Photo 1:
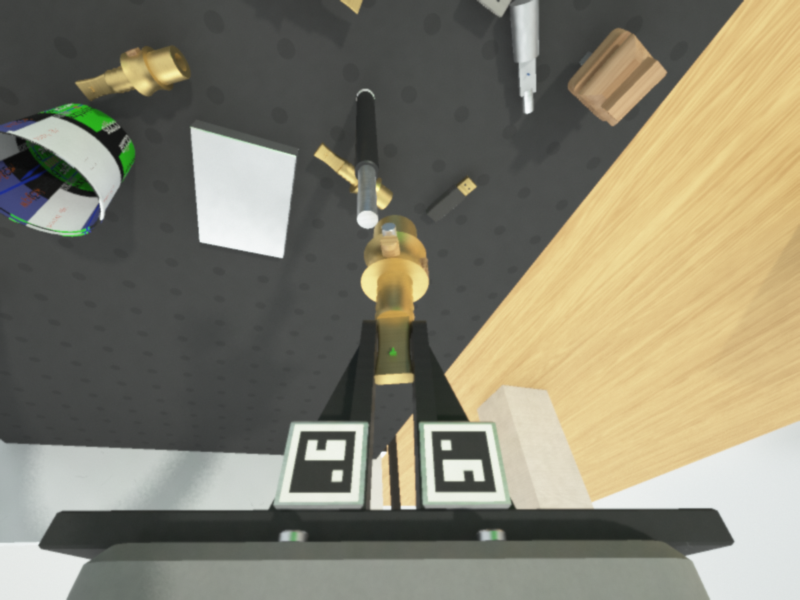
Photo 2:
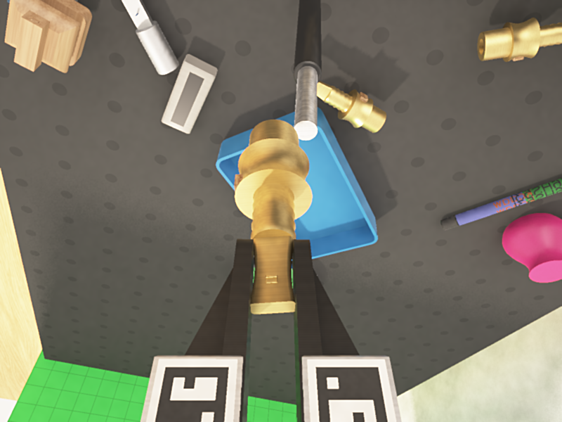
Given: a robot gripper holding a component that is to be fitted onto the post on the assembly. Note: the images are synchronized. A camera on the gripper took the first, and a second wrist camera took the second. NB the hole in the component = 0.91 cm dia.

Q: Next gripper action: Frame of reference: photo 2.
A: Tilt the component's rear end 4 degrees left, pivoting on its leading end. Move the component 10.8 mm right and 0.9 mm away from the camera. Then slide it straight on.
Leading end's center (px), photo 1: (395, 232)
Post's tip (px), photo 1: (367, 219)
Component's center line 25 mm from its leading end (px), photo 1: (394, 276)
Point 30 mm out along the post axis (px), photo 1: (368, 268)
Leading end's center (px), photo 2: (274, 139)
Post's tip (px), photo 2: (305, 130)
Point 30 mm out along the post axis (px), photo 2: (303, 188)
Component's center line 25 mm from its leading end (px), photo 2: (273, 189)
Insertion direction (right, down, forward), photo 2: [0.06, -0.73, 0.68]
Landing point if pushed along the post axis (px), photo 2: (275, 126)
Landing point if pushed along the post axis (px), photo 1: (394, 221)
